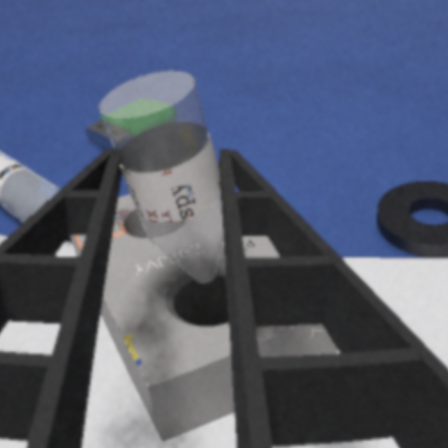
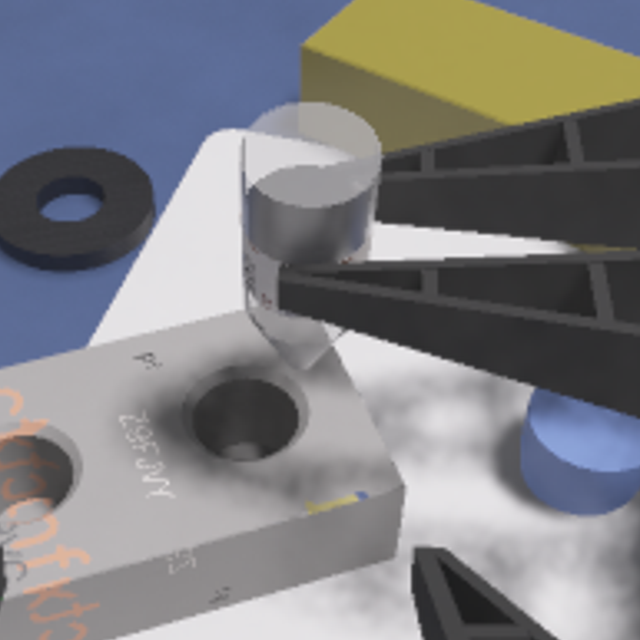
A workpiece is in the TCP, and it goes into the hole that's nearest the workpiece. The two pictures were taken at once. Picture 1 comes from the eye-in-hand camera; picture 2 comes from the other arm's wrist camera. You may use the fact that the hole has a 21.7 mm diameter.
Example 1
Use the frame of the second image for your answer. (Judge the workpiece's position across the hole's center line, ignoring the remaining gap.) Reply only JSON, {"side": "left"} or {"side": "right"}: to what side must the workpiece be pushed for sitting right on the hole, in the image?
{"side": "left"}
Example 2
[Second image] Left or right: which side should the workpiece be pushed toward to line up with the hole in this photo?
left
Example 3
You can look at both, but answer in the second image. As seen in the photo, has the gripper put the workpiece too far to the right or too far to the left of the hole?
It has put it too far to the right.
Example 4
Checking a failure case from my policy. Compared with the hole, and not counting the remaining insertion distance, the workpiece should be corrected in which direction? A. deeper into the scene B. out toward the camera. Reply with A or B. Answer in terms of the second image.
A
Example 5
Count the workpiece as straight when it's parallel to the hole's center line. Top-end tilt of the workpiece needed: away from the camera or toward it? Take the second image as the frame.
The top end needs tilting 8° away from the camera.
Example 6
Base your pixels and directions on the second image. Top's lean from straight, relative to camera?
8° toward the camera.
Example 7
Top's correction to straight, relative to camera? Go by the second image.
8° away from the camera.
